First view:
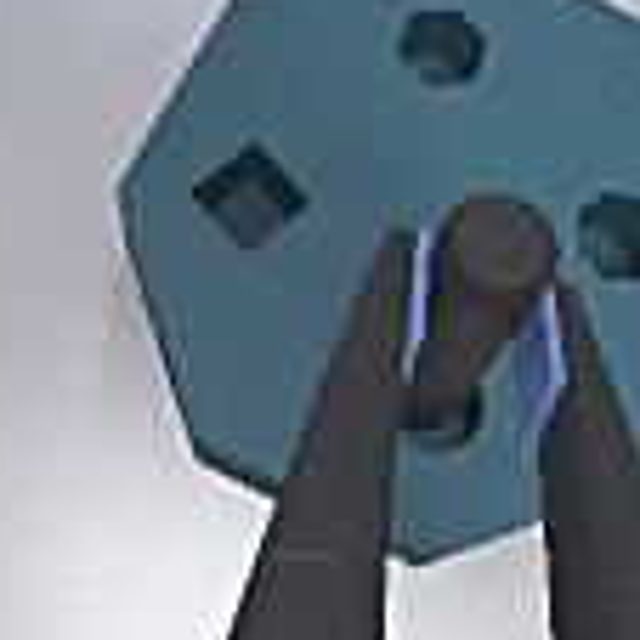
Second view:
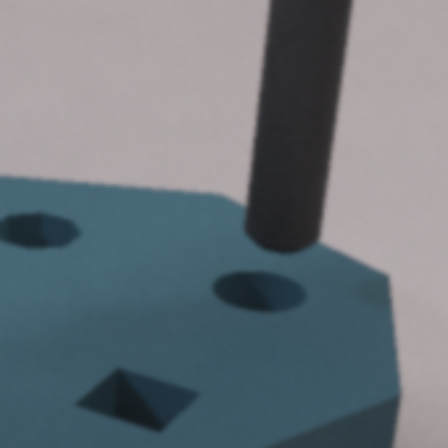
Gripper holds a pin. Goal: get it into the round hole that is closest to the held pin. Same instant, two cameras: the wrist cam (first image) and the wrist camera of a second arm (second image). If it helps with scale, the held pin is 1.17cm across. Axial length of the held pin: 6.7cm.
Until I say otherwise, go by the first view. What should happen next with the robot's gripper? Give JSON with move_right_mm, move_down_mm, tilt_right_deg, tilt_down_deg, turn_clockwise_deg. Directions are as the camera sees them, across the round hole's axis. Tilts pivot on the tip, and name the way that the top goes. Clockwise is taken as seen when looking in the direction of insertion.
{"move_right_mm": 4.3, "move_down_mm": -0.6, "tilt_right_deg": 2, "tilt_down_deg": 1, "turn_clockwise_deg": 0}
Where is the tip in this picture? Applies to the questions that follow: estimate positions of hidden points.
[417, 393]
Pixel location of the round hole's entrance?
[435, 404]
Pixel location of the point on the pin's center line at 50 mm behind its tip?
[472, 296]
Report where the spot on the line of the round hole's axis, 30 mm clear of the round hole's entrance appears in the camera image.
[475, 361]
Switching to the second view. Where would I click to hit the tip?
[280, 241]
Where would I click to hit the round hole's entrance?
[259, 291]
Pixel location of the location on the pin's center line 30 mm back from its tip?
[304, 56]
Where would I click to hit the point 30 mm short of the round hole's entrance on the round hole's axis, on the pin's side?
[279, 111]
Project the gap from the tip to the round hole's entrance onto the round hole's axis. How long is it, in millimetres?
10.5 mm
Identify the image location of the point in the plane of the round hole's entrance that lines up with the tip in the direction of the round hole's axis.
[273, 302]
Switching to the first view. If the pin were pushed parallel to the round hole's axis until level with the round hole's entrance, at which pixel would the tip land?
[406, 406]
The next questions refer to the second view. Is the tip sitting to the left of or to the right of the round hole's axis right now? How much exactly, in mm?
right, 2.4 mm
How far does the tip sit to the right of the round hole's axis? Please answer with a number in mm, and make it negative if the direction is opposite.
2.4
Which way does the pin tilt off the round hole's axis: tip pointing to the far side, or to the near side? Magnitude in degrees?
far side, 2 degrees
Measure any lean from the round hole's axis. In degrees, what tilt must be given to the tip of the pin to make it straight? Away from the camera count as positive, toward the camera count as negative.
-2°
